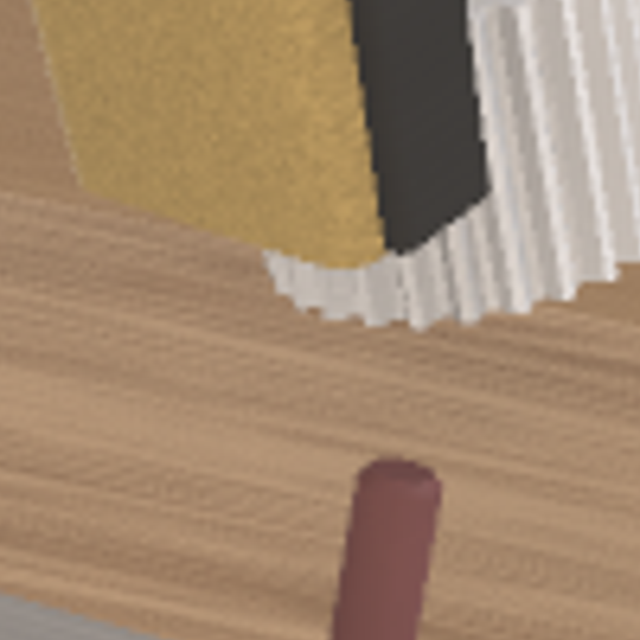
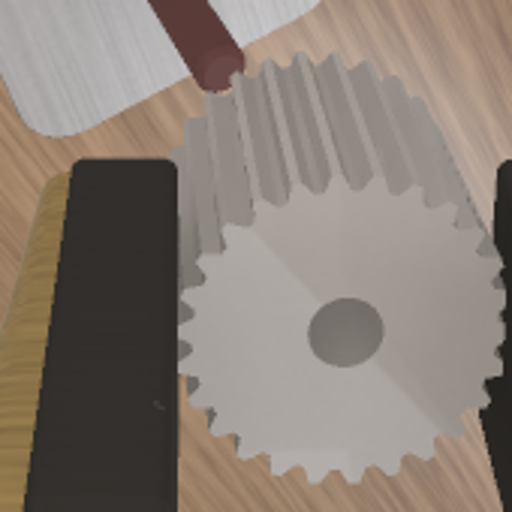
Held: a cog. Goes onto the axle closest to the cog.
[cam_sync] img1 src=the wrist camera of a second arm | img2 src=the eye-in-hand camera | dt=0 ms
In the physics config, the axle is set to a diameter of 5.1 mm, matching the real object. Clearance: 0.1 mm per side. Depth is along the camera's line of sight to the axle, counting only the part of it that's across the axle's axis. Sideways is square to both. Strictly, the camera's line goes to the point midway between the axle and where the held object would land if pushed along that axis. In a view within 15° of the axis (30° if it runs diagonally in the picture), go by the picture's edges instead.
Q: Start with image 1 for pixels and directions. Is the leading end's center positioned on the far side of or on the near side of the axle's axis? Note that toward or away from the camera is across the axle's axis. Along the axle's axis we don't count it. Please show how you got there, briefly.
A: Image 1: leading end at [474, 233], axle at [402, 470]
Image 2: leading end at [308, 185], axle at [223, 73]
Let g be the gap along the axis, d the offset away from image 1's camera, and s the offset to the right in image 1
s ≈ 1.8 mm
In image 1 it looks 13.9 mm out along the axis: 0.94 g + 0.34 d = 13.9
In image 2 it looks 1.0 mm across the axis (right is positive): 0.99 d + 0.15 s = 1.0
Solving: g = 14.5 mm, d = 0.7 mm
Final answer: Far side
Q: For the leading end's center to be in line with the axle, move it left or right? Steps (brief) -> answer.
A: Leading end at [474, 233], axle at [402, 470]
Gap along the axis ≈ 14.6 mm
Pushed straight on, it lands at [433, 470]
Its miss has a component of 30.9 px right
Scale that way ≈ 17.29 px/mm
Offset = 30.9 / 17.29 = 1.8 mm
Final answer: Left
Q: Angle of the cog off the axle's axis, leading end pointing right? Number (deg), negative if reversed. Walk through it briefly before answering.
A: Leading end at [474, 233]
10 mm back along its center line: [446, 74]
If it were straight, that would be at [503, 66]
The difference has a component of 54.8 px left
At about 17.72 px/mm, that's 54.8 / 17.72 = 3.1 mm
Its back end leans asin(3.1 / 10) = 18° that way, so its leading end points right
Final answer: 18
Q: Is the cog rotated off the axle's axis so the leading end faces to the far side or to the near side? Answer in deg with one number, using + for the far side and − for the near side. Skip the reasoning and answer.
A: 9
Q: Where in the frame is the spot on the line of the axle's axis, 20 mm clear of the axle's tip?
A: [458, 141]
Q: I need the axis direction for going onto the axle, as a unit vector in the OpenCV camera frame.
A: [-0.19, 0.96, 0.20]
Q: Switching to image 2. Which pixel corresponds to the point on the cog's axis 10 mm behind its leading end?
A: [328, 262]
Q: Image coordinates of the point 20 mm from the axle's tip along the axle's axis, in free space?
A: [320, 226]
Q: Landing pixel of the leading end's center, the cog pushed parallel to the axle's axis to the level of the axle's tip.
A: [239, 78]
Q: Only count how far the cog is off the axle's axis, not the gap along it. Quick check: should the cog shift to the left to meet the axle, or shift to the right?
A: It should shift to the left.
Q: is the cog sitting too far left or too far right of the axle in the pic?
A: too far right
